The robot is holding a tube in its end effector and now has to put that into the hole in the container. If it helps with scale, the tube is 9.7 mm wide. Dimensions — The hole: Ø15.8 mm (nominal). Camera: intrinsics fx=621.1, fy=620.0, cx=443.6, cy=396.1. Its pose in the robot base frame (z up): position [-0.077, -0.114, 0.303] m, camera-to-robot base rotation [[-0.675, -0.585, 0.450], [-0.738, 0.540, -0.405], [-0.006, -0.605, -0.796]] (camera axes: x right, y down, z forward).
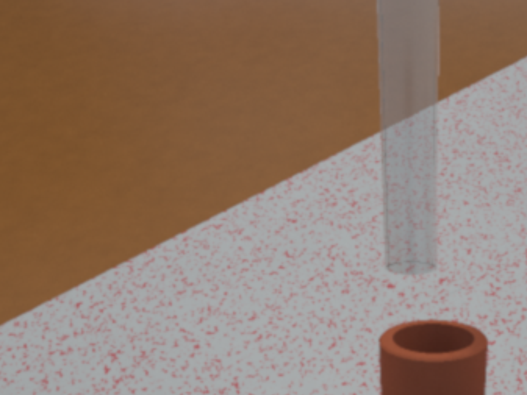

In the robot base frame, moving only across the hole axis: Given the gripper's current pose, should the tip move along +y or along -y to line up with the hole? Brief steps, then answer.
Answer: Move right ≈ 4.2 mm, along [-0.66, -0.75, -0.03]
Move to the far side ≈ -3.7 mm, along [0.69, -0.58, -0.44]
y: 4.2 × -0.75 + -3.7 × -0.58 = -1.0 mm
=> -y

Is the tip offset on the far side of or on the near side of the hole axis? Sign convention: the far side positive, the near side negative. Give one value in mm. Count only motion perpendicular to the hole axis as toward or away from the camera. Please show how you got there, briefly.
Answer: Tip at x=411, y=267, hole at x=433, y=337
Gap along the axis ≈ 12.5 mm
Pushed straight in, it lands at x=411, y=330
Its miss has a component of 6.9 px to the far side
Scale that way ≈ 1.87 px/mm
Offset = 6.9 / 1.87 = 3.7 mm
=> 3.7

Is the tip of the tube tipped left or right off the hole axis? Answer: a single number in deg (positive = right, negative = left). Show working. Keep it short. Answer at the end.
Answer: Tip at x=411, y=267
30 mm back along its center line: x=408, y=89
If it were straight, that would be at x=409, y=89
The difference has a component of 0.3 px left
At about 6.05 px/mm, that's 0.3 / 6.05 = 0.0 mm
Its rear end leans asin(0.0 / 30) = 0° that way
=> 0

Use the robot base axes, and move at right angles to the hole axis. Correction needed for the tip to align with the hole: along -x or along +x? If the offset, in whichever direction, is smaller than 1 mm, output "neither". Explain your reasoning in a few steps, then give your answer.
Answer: Move right ≈ 4.2 mm, along [-0.66, -0.75, -0.03]
Move to the far side ≈ -3.7 mm, along [0.69, -0.58, -0.44]
x: 4.2 × -0.66 + -3.7 × 0.69 = -5.3 mm
=> -x

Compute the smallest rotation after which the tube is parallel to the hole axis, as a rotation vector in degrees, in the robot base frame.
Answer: [0, -1, 0]

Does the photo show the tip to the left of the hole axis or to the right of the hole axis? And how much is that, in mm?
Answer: left, 4.2 mm

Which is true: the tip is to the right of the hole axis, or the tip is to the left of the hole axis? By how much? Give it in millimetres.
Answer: left, 4.2 mm

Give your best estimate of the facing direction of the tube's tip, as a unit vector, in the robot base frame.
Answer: [-0.32, 0.31, -0.89]

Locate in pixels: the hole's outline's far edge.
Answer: x=432, y=323

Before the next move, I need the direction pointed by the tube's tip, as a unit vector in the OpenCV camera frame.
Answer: [-0.01, 0.90, 0.44]
